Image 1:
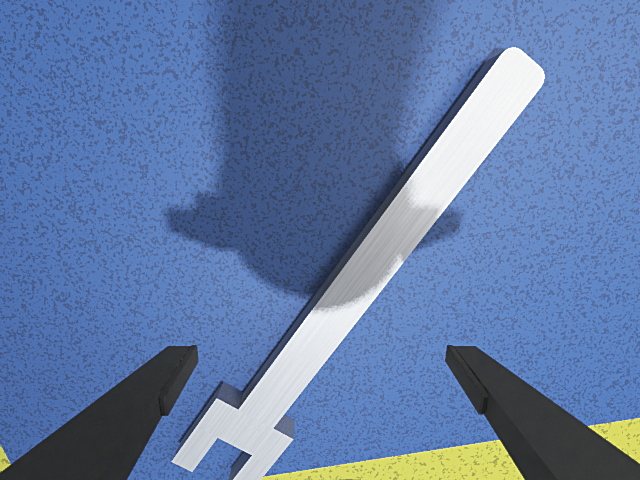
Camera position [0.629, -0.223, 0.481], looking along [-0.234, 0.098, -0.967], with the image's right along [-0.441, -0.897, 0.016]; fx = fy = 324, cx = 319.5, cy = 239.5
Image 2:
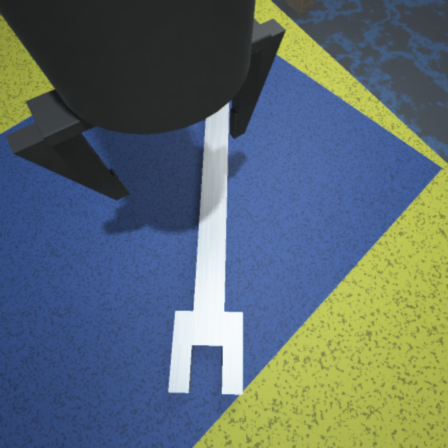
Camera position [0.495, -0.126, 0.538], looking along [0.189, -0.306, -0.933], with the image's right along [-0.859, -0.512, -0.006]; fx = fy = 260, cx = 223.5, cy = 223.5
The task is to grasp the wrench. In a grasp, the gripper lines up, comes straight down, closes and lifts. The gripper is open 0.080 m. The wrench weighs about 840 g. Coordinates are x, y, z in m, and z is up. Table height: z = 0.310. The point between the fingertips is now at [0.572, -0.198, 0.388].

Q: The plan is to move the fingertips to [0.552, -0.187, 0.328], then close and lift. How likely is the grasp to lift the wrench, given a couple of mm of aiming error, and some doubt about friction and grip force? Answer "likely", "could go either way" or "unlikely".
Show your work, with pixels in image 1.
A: Open fingertips: [240, 322] and [393, 322]
Their height above the table: 0.018 m
Way in: clear.
Between the pads: nothing. They close 0.004 m short of it.
Answer: unlikely

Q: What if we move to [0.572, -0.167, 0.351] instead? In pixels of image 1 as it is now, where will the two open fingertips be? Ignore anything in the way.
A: [168, 330] and [348, 330]

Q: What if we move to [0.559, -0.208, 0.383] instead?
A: [249, 361] and [478, 361]

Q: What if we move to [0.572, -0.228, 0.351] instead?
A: [290, 272] and [477, 273]

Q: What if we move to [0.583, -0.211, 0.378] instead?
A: [225, 294] and [457, 295]
